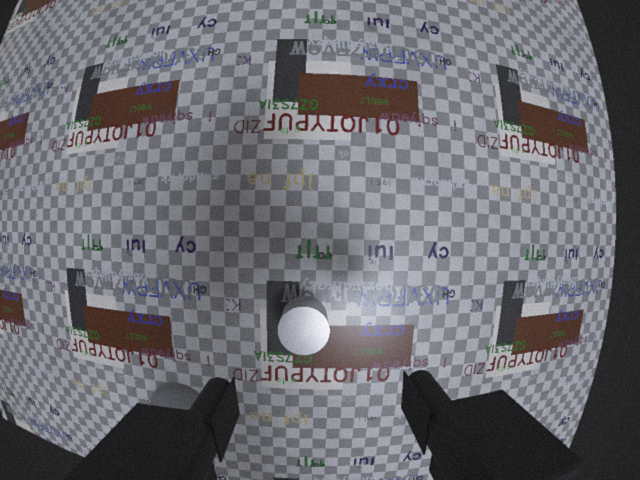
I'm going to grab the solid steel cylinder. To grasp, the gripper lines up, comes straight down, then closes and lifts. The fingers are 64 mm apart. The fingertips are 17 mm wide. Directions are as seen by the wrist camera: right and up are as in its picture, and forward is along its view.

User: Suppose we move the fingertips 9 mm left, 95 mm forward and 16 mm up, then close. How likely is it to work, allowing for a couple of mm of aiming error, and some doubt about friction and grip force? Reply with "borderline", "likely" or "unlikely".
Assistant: likely

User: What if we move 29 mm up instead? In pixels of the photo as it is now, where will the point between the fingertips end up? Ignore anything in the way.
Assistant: (319, 324)

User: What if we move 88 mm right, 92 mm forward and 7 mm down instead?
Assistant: (445, 334)

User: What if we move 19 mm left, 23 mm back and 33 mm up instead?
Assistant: (255, 329)
